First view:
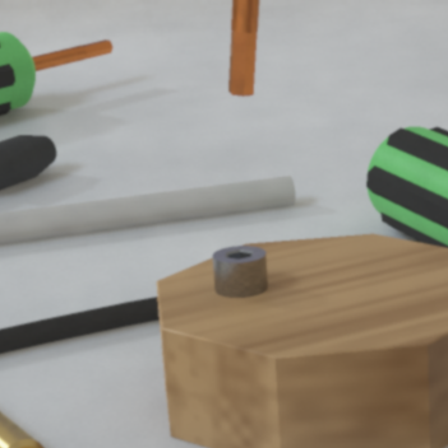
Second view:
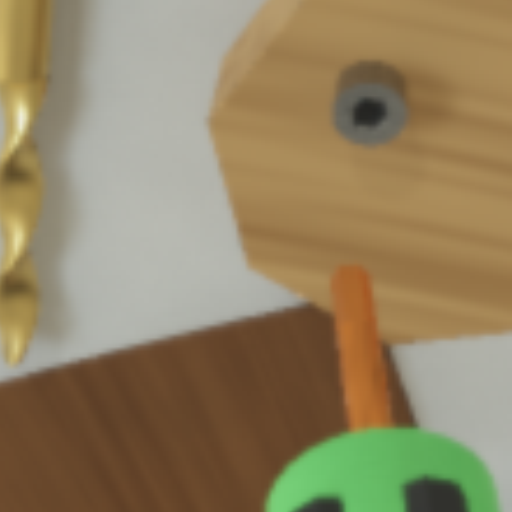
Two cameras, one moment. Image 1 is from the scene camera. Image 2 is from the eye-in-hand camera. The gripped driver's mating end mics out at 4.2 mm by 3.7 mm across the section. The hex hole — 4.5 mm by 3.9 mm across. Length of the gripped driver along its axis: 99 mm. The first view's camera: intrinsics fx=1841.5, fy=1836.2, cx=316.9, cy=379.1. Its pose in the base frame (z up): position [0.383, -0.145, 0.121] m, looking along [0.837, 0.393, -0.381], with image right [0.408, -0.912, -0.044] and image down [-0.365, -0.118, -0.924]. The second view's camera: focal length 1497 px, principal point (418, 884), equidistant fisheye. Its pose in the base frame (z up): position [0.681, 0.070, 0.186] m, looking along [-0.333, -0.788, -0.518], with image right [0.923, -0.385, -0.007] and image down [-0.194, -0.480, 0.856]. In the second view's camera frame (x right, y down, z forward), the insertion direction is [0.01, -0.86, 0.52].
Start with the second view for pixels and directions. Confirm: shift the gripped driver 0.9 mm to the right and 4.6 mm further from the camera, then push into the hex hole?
Not yet. That move goes the wrong way. Tilt the gripped driver's rear end 7.2 deg to the left, pivoting on its tip. Roll it 14.4 deg clockwise, as seen from its rear end. Shift the gripped driver 0.9 mm to the right and 4.6 mm nearer to the camera. Then guide it straight in.
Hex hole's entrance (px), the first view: (239, 254)
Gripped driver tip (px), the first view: (240, 94)
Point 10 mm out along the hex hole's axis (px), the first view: (235, 196)
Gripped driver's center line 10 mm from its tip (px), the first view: (244, 30)
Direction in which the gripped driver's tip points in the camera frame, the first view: [-0.07, 0.94, 0.33]
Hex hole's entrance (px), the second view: (369, 114)
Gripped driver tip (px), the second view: (349, 276)
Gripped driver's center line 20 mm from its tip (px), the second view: (366, 399)
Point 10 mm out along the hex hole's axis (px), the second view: (366, 156)
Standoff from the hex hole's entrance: 27.9 mm
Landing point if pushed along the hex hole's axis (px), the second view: (359, 146)
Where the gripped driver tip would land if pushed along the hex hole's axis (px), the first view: (251, 261)
